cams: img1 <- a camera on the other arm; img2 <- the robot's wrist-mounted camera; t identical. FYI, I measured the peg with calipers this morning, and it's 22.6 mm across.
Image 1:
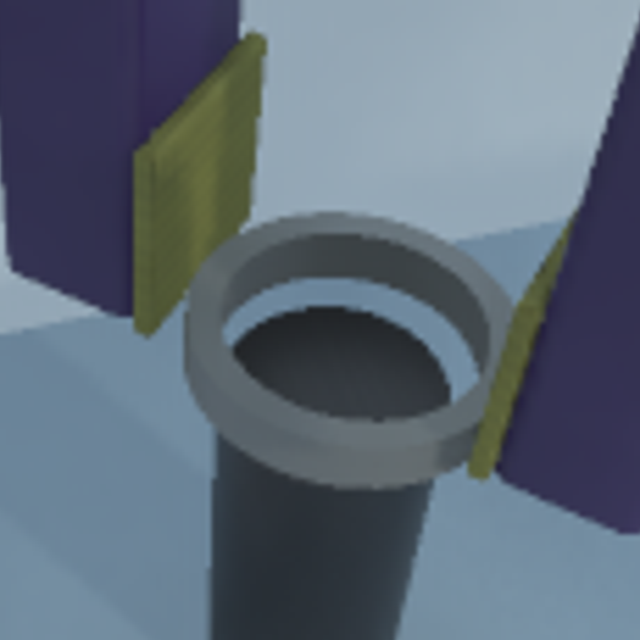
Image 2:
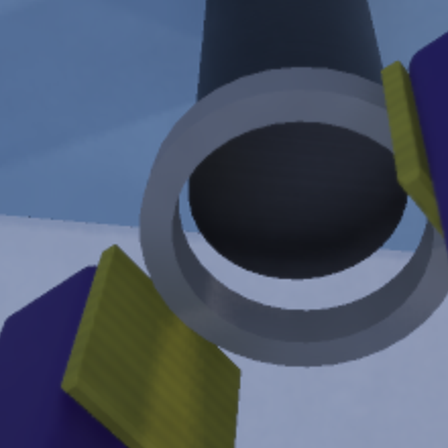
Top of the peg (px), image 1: (334,393)
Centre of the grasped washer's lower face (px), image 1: (347,366)
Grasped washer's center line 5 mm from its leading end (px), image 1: (355,325)
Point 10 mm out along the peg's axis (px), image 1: (344,319)
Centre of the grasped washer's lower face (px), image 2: (303,209)
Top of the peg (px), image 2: (298,194)
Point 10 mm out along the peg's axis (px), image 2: (302,255)
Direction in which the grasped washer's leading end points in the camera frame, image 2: [0.01, -0.45, 0.89]
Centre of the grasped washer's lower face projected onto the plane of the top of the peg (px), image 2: (301,187)
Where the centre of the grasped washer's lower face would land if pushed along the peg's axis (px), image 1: (343,393)
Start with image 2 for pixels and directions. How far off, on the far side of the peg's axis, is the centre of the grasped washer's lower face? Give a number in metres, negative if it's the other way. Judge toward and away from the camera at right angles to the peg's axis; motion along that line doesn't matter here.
-0.001
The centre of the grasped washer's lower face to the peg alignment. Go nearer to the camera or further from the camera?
Further
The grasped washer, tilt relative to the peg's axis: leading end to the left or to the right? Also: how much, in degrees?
3° right
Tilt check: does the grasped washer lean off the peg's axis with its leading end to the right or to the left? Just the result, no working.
Right
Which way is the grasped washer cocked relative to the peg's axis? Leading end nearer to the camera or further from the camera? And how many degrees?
5° further
